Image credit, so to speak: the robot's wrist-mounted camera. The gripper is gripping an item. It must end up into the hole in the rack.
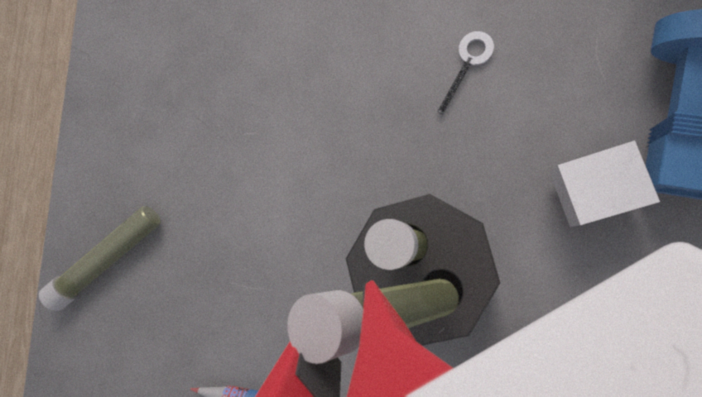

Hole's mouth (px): (441, 290)
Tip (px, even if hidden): (442, 297)
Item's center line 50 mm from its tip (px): (381, 311)
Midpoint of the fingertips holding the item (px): (351, 324)
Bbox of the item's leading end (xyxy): [427, 280, 457, 313]
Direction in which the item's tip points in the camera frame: [0.55, 0.07, 0.83]
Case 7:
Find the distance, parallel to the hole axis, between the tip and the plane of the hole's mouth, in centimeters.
Unclear when looking along the axis: roughly 0.1 to 2.4 cm. A look from the side would settle it.
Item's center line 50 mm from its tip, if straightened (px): (432, 313)
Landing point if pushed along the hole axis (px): (443, 294)
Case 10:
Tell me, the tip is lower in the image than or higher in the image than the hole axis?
Lower
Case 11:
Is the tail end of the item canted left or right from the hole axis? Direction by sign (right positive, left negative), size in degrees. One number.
-19
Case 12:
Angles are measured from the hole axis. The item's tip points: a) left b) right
b
